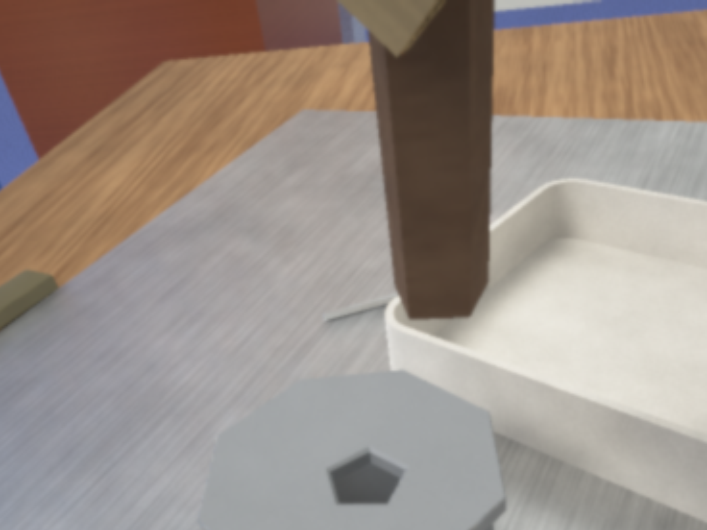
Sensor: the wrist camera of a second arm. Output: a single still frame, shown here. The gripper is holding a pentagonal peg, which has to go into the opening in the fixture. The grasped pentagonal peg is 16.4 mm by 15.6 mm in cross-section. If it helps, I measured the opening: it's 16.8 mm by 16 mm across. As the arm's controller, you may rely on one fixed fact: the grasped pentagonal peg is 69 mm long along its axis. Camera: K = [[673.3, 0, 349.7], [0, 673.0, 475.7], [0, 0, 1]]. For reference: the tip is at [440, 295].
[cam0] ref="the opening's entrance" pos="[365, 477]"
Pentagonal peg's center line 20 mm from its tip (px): [435, 184]
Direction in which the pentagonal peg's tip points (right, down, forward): [0.14, 0.63, 0.76]
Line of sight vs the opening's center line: 44°
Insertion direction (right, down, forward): [0.13, 0.69, 0.71]
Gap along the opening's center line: 42.4 mm
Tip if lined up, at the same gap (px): [337, 309]
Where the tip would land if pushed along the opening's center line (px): [447, 467]
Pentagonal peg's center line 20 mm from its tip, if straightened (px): [436, 179]
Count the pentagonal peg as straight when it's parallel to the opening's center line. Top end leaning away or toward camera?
toward
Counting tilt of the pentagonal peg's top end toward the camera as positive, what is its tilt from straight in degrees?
4°
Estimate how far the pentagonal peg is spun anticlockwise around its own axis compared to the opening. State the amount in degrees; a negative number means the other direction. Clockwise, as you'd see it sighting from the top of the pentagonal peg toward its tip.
-2
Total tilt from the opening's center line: 4°
